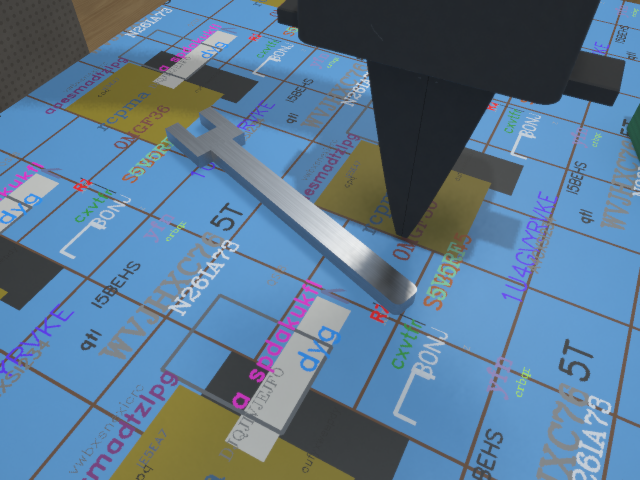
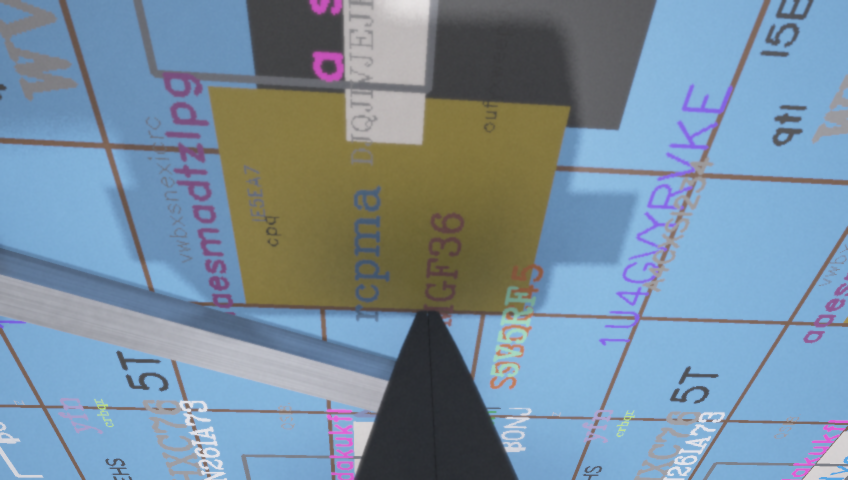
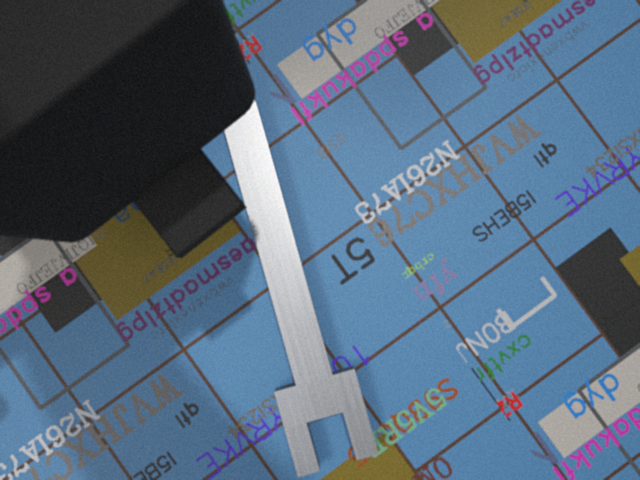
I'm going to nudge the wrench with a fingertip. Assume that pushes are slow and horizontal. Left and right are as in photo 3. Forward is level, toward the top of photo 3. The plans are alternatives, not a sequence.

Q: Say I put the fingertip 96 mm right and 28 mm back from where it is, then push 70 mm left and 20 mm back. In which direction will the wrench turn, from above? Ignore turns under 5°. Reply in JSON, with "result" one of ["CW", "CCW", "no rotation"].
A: {"result": "CCW"}

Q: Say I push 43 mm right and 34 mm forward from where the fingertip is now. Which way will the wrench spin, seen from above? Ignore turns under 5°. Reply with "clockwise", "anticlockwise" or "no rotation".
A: clockwise

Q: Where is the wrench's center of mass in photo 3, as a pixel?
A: [282, 265]

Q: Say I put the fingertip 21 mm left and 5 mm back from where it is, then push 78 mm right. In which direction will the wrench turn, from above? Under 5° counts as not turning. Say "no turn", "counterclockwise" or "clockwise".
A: clockwise

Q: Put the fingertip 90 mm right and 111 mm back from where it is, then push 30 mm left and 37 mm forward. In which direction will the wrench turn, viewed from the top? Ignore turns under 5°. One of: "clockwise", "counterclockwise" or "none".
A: none

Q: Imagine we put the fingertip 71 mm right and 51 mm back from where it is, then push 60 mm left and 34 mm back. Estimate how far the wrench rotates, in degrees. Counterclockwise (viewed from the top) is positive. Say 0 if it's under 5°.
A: -30
